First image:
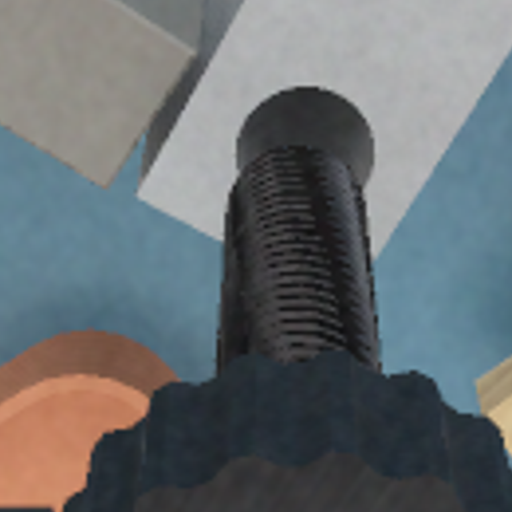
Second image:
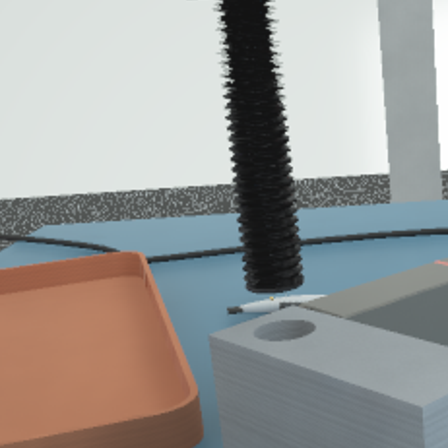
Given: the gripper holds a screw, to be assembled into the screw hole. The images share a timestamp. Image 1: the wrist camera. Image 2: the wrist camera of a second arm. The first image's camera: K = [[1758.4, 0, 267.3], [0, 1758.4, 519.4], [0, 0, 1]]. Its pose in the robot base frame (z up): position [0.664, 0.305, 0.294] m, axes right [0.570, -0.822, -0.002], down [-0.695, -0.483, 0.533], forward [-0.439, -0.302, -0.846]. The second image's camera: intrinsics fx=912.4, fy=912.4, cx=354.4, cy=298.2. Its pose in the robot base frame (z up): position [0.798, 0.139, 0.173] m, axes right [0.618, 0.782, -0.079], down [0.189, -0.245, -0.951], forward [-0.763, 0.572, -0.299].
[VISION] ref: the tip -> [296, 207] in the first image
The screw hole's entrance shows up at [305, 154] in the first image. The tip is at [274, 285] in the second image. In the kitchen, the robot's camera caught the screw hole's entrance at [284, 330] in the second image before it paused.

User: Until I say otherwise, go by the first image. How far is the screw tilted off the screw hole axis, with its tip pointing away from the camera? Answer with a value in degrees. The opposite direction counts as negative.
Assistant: 0
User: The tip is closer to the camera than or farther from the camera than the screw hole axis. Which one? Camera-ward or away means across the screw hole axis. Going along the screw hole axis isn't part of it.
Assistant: Farther
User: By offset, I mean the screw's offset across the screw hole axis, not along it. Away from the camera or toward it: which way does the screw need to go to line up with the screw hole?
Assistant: toward
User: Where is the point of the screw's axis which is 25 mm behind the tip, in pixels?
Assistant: [297, 302]
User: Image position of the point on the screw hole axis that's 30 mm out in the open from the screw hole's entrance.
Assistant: [309, 257]
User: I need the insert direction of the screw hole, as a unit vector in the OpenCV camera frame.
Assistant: [0.00, -0.53, 0.85]
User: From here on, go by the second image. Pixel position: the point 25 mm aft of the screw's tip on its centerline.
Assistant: [264, 190]
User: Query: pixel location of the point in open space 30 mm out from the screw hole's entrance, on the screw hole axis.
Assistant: [272, 218]
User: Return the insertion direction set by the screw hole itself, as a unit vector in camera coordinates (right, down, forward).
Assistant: [0.08, 0.95, 0.30]
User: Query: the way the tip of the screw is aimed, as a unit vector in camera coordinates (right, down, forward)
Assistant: [0.08, 0.95, 0.29]
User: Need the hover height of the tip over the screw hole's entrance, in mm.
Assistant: 11.8
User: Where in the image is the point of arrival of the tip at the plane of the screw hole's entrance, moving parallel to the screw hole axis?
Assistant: [279, 328]
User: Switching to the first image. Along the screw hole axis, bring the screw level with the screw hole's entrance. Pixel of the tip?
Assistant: [294, 169]
